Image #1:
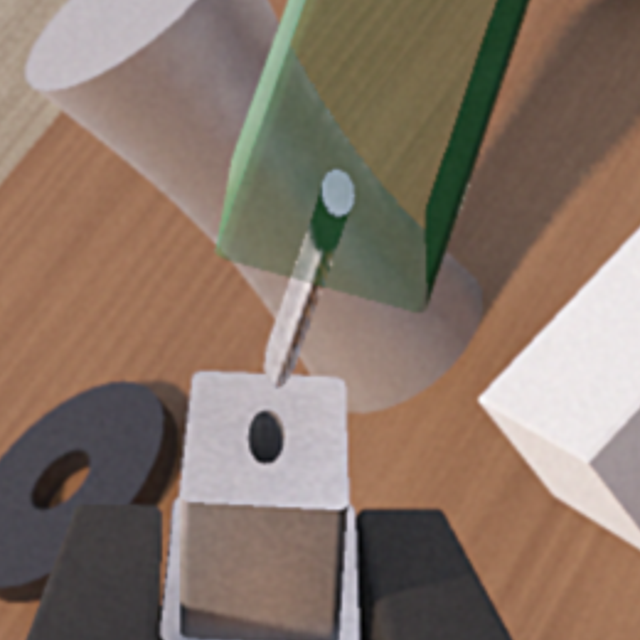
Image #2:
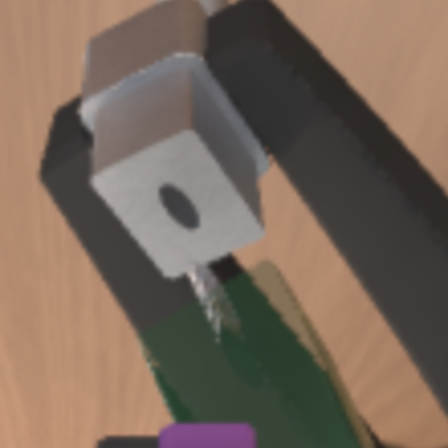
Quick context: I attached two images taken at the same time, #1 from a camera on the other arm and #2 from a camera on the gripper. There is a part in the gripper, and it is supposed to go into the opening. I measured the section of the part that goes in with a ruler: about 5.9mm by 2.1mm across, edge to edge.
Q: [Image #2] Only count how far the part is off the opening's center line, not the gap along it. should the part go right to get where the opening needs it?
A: no
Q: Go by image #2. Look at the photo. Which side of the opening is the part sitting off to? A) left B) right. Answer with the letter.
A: B
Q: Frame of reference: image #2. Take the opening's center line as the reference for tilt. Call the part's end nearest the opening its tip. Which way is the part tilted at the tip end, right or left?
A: Left
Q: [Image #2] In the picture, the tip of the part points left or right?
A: left
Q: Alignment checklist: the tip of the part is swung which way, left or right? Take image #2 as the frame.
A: left
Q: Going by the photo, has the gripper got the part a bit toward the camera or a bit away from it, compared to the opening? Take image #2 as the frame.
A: A bit away from the camera, 2.5 mm.
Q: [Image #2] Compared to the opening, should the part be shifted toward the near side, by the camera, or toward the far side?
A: Toward the near side, 2.5 mm.
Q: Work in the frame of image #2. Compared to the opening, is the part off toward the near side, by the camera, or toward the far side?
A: Toward the far side, 2.5 mm.
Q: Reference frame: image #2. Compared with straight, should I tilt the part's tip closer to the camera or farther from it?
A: Closer to the camera.
